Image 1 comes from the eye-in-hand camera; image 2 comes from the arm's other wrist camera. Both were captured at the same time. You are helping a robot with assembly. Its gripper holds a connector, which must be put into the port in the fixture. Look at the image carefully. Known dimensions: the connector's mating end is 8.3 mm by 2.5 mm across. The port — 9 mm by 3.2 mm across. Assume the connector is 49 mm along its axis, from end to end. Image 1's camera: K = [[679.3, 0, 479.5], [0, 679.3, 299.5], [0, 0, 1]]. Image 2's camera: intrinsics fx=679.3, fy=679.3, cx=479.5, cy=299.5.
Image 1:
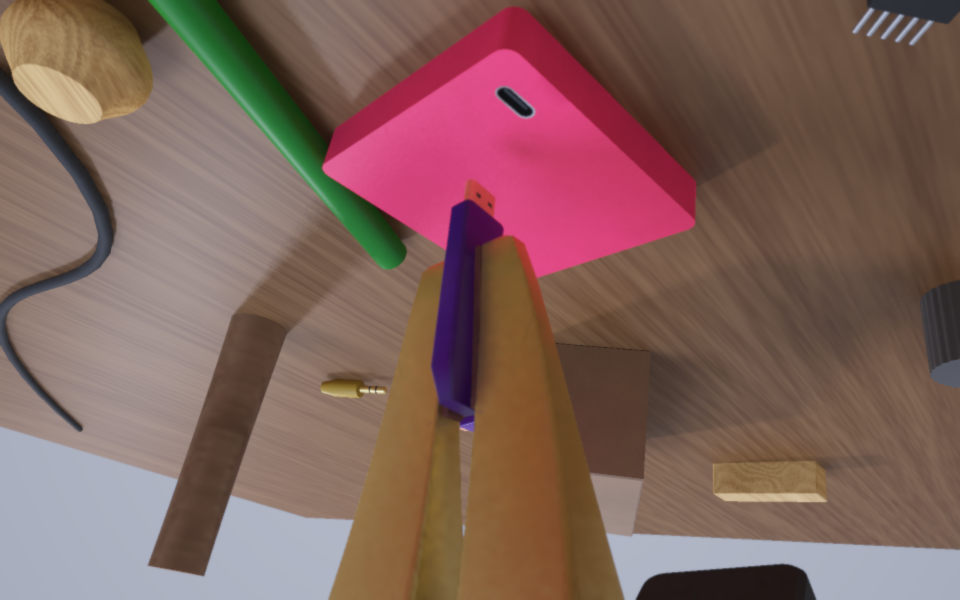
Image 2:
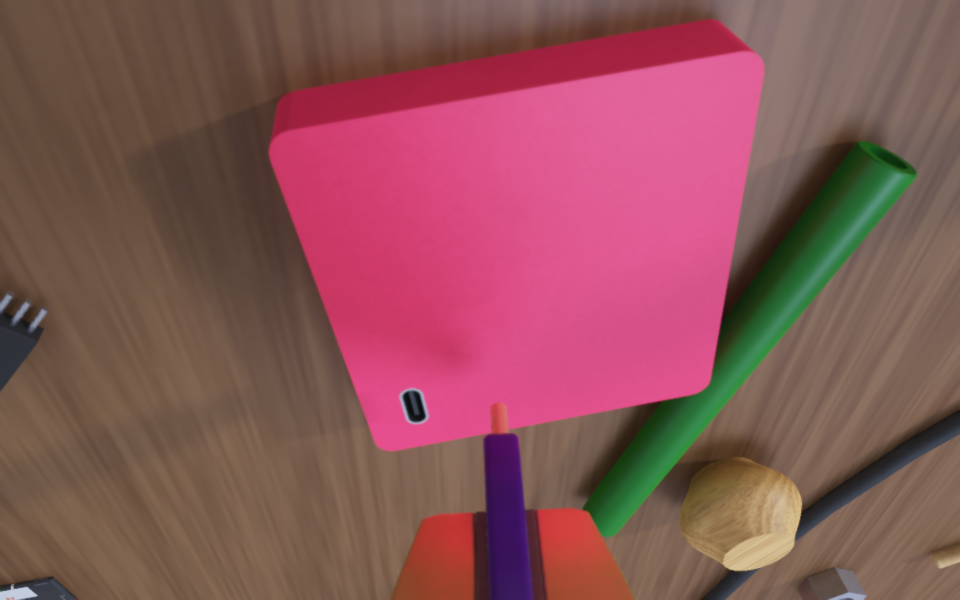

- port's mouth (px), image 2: (414, 406)
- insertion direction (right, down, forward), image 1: [0.16, -0.88, 0.44]
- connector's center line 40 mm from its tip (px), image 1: (463, 363)
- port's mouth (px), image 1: (515, 102)
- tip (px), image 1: (480, 190)
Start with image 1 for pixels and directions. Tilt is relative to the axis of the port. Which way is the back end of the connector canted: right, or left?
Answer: It's canted right.
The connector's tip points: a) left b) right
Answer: a
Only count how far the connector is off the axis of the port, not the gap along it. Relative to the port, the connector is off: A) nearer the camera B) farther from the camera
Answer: B
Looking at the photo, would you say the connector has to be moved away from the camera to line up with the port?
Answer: No
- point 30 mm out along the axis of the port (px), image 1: (491, 230)
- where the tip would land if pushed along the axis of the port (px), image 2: (487, 366)
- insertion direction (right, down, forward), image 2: [-0.14, -0.66, 0.74]
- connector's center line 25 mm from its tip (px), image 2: (508, 571)
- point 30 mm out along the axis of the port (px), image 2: (429, 568)
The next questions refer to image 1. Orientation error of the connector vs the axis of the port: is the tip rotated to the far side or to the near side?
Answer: far side
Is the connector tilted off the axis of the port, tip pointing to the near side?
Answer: no
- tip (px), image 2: (498, 418)
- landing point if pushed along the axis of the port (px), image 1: (489, 147)
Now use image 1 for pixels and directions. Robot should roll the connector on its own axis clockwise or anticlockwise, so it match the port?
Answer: anticlockwise
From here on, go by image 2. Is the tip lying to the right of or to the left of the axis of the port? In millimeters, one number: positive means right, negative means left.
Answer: 14
